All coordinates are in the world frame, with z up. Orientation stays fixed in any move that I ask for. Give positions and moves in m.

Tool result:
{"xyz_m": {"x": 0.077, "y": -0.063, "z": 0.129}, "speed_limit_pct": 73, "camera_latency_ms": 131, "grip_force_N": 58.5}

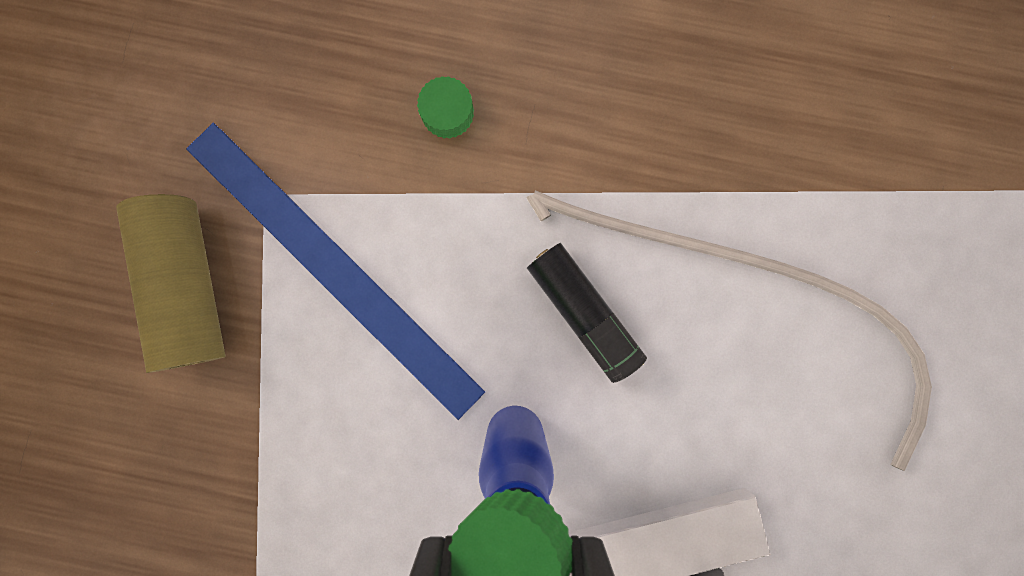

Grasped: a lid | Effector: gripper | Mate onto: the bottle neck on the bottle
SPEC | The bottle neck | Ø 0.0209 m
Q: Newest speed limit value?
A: 73%
